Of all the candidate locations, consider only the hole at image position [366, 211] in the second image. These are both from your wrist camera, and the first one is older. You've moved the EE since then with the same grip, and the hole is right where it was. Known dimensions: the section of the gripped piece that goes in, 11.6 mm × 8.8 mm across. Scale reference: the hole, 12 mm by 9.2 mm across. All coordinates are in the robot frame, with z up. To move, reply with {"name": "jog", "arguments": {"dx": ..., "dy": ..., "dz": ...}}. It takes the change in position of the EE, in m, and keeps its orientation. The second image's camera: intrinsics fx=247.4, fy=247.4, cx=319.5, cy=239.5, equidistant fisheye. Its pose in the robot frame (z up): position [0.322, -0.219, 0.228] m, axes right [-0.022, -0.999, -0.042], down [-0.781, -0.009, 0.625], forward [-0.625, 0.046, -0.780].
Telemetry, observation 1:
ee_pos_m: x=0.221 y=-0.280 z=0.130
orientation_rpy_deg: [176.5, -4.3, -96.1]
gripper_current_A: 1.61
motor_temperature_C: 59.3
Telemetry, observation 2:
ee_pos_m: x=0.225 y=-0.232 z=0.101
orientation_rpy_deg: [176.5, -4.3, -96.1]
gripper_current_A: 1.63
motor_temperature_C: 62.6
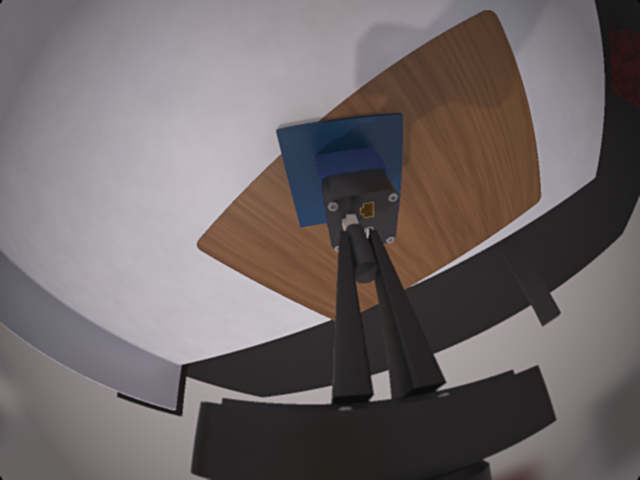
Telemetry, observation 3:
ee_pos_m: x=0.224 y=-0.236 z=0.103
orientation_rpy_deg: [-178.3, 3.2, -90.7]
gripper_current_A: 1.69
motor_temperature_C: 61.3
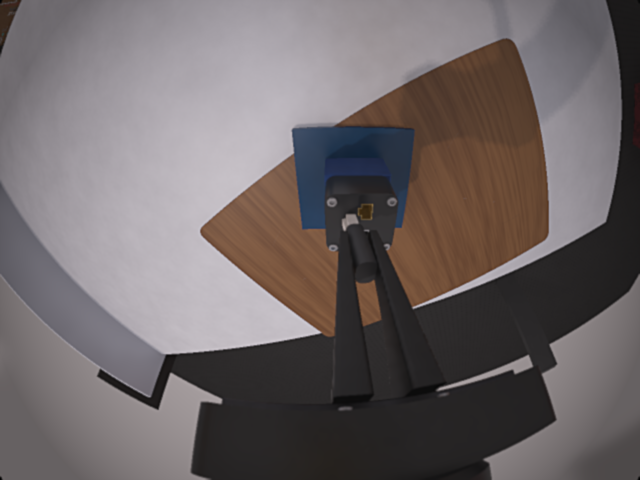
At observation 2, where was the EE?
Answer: x=0.225 y=-0.232 z=0.101
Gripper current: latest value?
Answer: 1.69 A
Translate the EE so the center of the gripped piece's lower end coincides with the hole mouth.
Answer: {"name": "jog", "arguments": {"dx": 0.006, "dy": -0.012, "dz": -0.003}}
